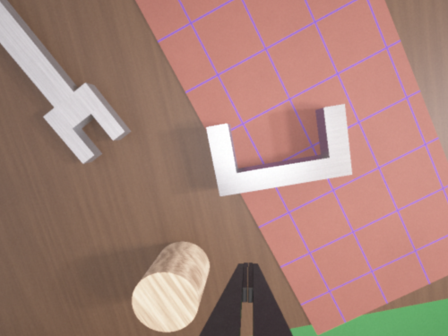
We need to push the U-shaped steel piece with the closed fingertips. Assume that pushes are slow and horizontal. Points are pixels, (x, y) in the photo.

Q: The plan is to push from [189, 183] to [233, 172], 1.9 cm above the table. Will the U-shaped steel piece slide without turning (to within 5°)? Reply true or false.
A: true

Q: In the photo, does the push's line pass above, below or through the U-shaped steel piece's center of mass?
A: Through it

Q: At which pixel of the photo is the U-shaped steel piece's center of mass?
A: [280, 159]

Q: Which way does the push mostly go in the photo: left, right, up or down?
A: right
